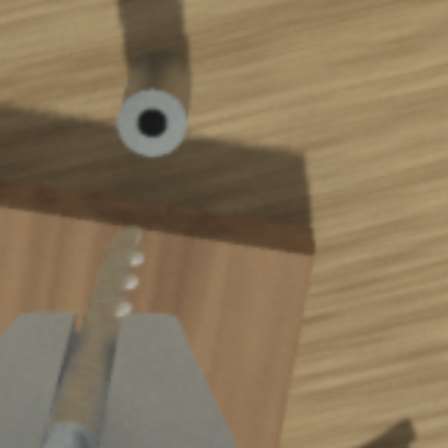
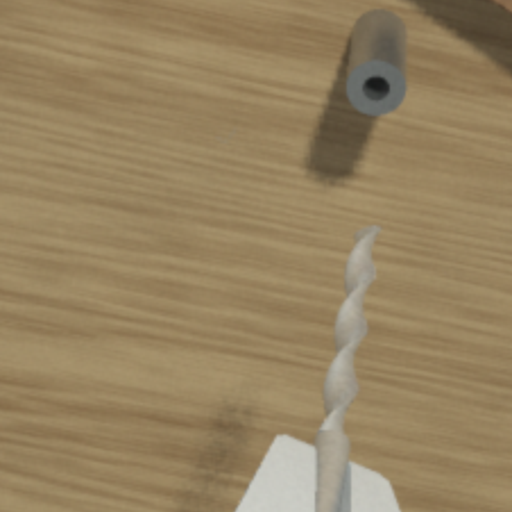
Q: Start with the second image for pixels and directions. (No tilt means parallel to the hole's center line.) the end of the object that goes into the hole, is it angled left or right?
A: right
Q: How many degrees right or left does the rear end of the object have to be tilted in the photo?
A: 4° right.
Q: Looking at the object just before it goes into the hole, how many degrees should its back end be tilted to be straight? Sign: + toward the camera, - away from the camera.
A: +8°
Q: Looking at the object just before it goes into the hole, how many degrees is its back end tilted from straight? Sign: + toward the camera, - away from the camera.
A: -8°
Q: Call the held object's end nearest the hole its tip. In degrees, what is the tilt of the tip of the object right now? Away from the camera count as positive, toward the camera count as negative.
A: -8°
